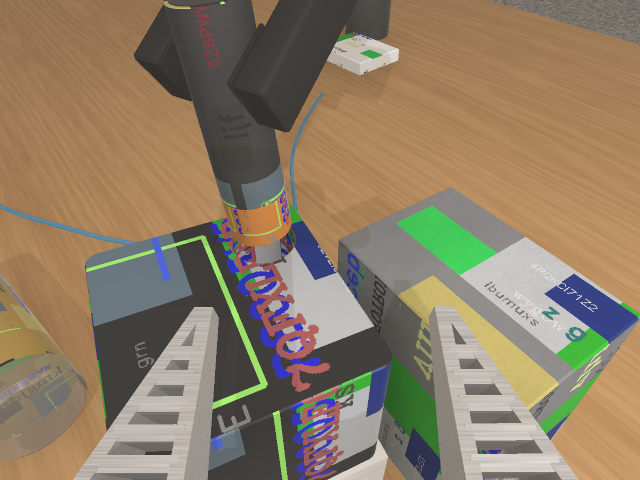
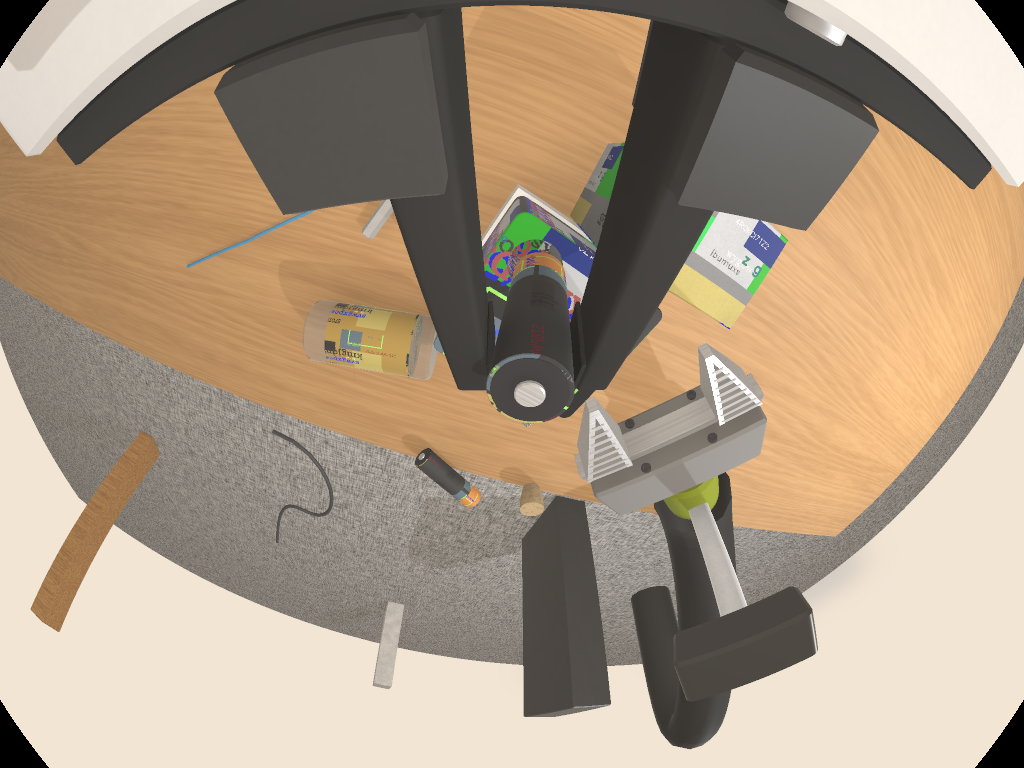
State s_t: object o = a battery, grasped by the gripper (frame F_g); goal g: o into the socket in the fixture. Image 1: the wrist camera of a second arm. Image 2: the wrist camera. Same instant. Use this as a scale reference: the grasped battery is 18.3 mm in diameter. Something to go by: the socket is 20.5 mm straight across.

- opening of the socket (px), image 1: [263, 240]
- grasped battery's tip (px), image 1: [261, 226]
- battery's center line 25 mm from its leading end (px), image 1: [244, 155]
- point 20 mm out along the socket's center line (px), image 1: [257, 189]
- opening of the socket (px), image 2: [535, 266]
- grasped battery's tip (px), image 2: [539, 276]
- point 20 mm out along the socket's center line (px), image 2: [538, 284]
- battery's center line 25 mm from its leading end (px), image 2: [537, 306]
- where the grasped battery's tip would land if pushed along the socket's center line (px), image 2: [538, 270]
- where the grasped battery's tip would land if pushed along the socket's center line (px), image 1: [263, 244]
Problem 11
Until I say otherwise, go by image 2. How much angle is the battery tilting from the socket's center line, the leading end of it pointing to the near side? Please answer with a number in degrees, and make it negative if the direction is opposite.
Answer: 1
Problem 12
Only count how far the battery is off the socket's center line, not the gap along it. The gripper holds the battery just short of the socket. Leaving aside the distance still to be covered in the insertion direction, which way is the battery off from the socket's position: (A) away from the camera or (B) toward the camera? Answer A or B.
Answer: A
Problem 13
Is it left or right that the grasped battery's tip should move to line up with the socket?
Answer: left
